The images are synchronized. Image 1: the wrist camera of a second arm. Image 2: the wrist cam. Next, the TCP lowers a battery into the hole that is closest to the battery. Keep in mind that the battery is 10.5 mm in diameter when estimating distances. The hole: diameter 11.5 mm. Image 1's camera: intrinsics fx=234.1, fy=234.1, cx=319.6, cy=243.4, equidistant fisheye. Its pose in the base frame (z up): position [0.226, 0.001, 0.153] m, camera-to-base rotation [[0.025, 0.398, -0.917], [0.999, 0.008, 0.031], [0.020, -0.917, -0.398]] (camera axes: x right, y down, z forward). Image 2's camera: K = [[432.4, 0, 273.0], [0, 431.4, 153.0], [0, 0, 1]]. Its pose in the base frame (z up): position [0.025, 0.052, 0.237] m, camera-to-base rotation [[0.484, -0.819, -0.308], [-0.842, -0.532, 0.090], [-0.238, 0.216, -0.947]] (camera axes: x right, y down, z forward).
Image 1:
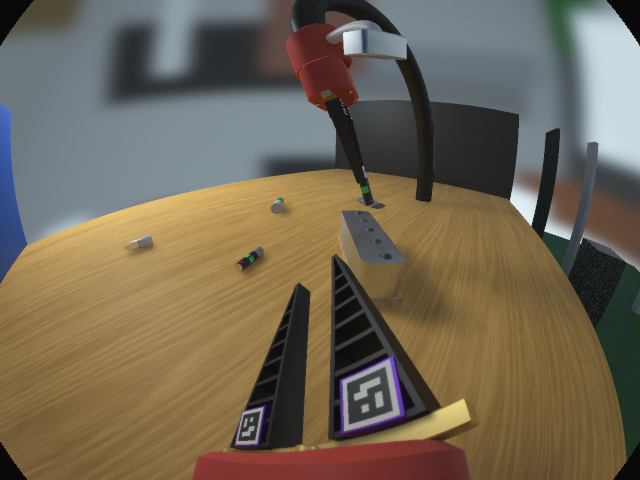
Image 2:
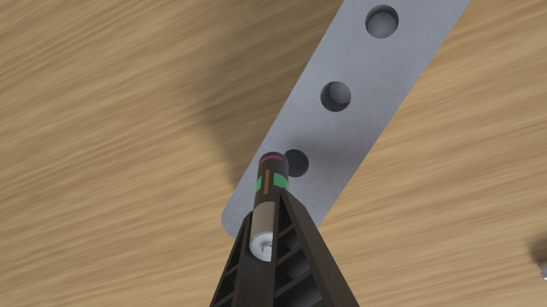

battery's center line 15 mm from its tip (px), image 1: (366, 191)

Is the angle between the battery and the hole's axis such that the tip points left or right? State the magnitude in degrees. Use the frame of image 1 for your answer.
20 degrees right

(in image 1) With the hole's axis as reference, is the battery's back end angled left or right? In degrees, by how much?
20 degrees left
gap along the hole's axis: 0.019 m
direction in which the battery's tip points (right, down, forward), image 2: [0.03, -0.48, 0.88]

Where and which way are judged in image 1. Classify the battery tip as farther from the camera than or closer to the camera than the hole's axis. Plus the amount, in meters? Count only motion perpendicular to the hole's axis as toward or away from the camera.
0.000 m
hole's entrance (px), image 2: (294, 163)

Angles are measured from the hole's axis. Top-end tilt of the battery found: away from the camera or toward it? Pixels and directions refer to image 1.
The top end is tilted 4° away from the camera.
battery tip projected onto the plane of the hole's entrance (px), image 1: (368, 221)
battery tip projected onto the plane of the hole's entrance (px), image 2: (285, 152)
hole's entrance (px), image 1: (363, 220)
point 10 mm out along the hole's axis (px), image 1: (364, 212)
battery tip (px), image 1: (369, 204)
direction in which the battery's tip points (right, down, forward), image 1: [0.30, 0.92, 0.26]
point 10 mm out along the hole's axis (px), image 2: (289, 169)
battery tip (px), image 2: (273, 164)
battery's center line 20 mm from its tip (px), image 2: (271, 196)

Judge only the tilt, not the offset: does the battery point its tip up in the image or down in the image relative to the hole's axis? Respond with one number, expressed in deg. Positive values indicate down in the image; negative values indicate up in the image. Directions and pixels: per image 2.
-16

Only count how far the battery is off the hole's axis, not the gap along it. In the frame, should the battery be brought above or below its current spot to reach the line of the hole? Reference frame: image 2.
Below

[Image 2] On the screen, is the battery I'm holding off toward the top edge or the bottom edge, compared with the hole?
top

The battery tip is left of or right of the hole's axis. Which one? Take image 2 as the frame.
left
